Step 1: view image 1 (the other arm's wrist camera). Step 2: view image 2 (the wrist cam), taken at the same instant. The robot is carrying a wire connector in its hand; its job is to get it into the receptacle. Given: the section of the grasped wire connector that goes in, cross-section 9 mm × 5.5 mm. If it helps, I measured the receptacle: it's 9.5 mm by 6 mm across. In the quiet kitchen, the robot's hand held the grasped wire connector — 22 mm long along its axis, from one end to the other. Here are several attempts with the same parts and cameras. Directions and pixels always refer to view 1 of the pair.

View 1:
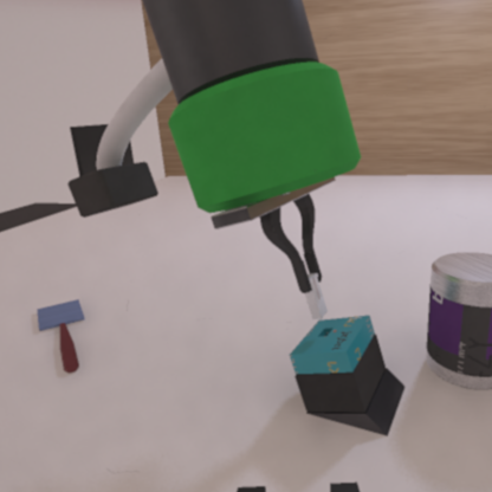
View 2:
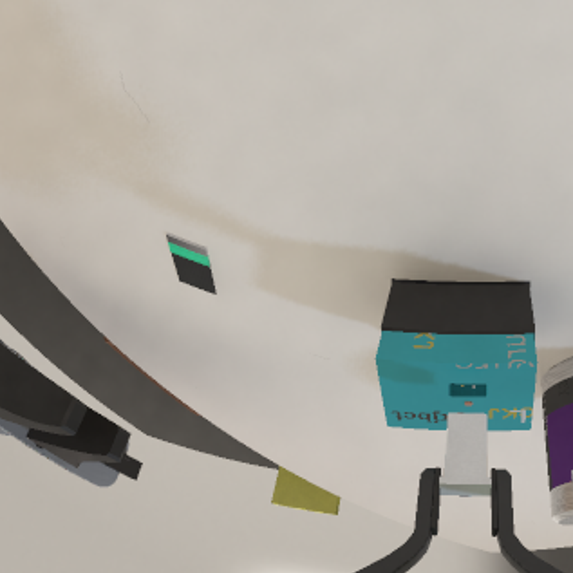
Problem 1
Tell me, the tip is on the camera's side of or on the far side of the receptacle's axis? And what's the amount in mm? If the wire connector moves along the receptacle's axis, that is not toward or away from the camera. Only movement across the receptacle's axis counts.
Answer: 0.0 mm

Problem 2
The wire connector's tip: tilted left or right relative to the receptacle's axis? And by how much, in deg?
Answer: 0°
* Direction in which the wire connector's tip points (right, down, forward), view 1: [0.29, 0.94, 0.19]
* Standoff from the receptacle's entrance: 9.9 mm

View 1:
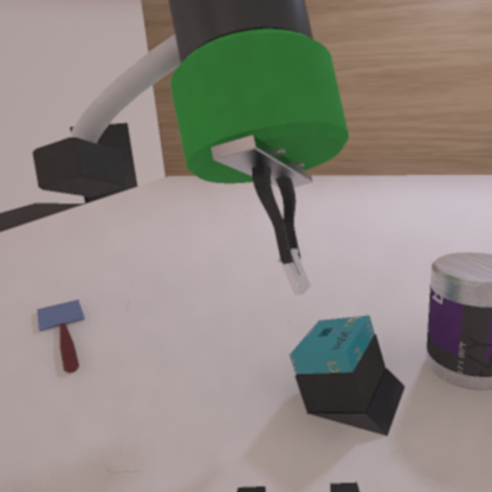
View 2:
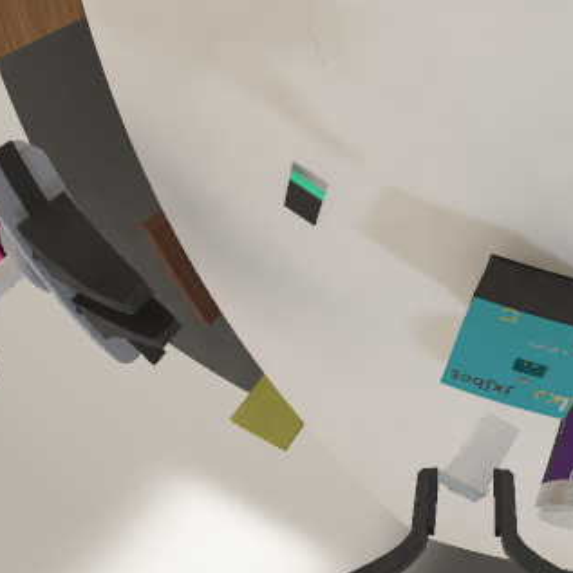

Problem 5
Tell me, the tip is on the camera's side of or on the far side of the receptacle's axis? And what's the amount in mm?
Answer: 0.8 mm to the camera's side

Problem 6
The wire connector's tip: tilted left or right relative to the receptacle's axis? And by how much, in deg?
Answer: 5° right
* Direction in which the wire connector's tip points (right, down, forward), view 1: [0.35, 0.88, 0.33]
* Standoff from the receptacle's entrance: 26.1 mm

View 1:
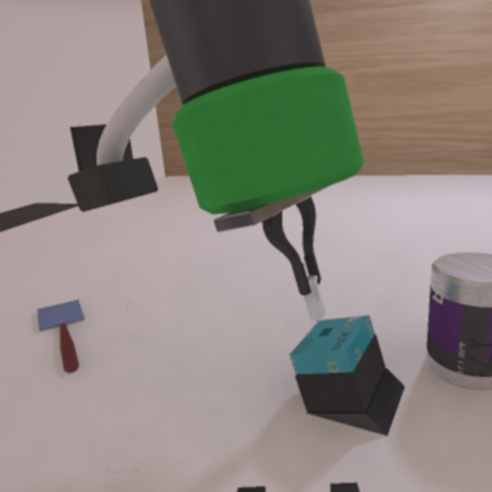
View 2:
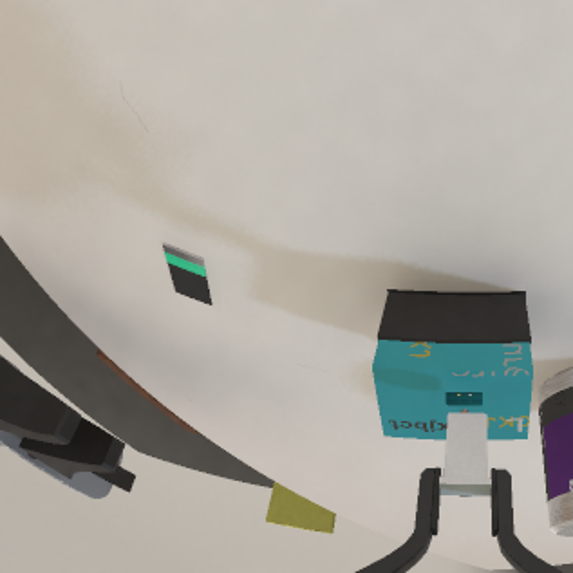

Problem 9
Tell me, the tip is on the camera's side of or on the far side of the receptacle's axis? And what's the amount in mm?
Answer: 1.6 mm to the far side

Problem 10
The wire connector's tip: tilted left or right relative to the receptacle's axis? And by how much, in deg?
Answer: 2° left
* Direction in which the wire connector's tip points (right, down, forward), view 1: [0.26, 0.94, 0.21]
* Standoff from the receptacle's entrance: 8.5 mm

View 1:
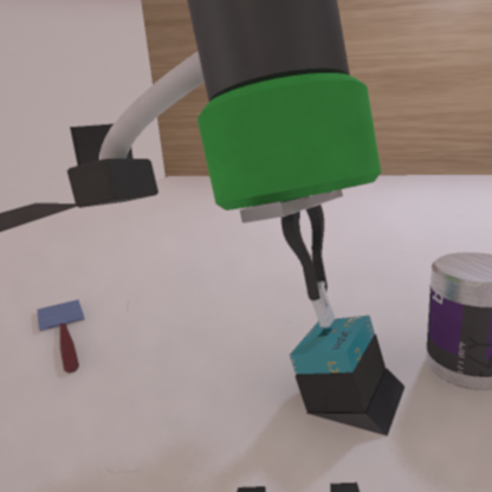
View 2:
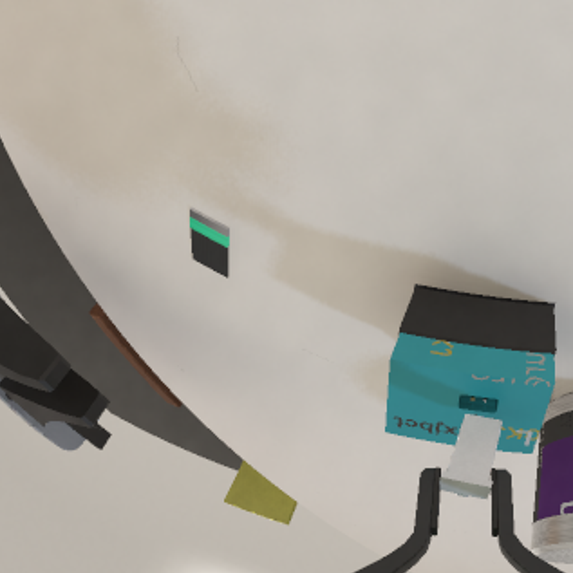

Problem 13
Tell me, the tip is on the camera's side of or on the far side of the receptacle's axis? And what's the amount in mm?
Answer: 0.4 mm to the far side

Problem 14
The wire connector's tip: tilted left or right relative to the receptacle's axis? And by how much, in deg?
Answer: 2° right
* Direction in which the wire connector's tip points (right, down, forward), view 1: [0.32, 0.91, 0.26]
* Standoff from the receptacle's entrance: 4.5 mm

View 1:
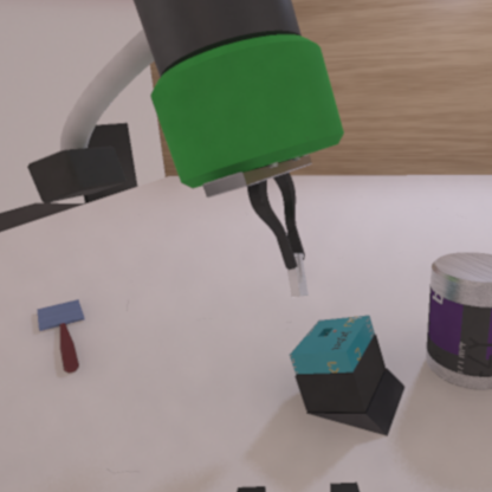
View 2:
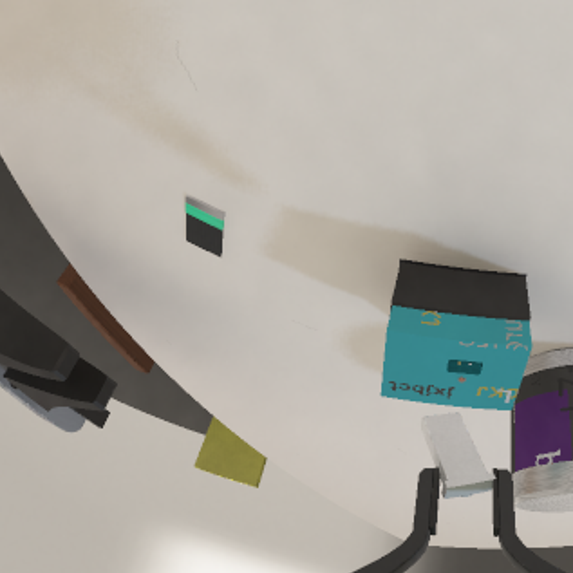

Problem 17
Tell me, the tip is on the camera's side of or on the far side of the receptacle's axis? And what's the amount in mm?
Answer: 2.6 mm to the camera's side

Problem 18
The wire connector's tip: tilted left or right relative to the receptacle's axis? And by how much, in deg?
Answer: 9° left
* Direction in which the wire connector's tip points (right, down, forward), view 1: [0.15, 0.98, -0.12]
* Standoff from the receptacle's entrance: 24.2 mm
